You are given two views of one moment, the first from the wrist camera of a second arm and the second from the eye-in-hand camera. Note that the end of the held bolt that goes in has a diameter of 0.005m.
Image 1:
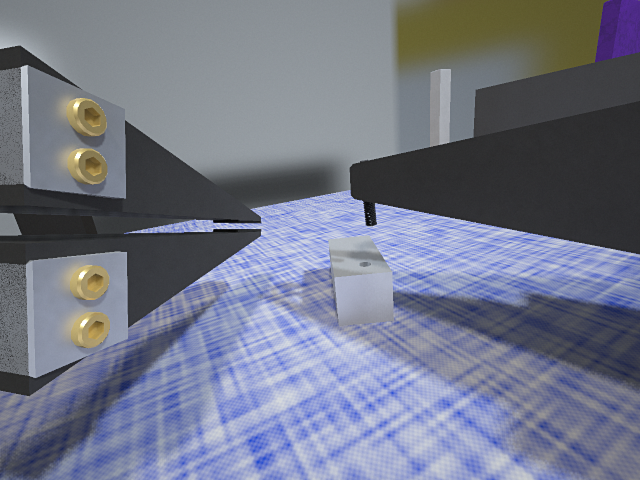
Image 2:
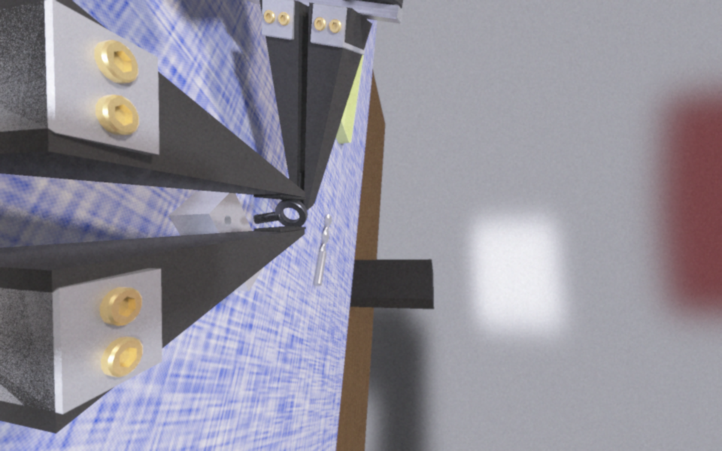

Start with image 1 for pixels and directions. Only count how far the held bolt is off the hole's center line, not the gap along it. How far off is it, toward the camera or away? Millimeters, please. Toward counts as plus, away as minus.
+2 mm

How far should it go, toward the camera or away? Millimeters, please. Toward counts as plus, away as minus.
-2 mm

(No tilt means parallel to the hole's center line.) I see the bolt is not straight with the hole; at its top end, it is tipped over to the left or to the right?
It is tipped to the left.

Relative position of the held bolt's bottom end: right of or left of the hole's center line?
right

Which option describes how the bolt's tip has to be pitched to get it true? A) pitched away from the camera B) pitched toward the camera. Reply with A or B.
B

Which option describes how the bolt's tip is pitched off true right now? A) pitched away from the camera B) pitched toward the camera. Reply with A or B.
A

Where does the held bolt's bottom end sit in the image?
[371, 224]

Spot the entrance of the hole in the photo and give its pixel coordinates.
[364, 264]

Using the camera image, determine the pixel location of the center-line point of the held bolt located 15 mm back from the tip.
[367, 190]

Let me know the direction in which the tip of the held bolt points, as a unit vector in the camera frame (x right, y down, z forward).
[0.16, 0.92, 0.37]

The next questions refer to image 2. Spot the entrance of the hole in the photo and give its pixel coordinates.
[227, 220]

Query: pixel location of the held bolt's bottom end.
[255, 219]

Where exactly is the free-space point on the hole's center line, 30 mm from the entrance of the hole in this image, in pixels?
[279, 218]

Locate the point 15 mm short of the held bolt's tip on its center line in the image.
[282, 215]

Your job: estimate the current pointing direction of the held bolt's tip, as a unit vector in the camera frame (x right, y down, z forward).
[-0.96, 0.14, 0.24]

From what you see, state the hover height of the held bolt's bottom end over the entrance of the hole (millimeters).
19

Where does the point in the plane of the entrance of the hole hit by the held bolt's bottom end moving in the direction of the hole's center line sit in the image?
[222, 220]

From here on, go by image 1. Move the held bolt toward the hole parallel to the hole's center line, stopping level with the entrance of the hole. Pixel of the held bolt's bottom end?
[373, 265]
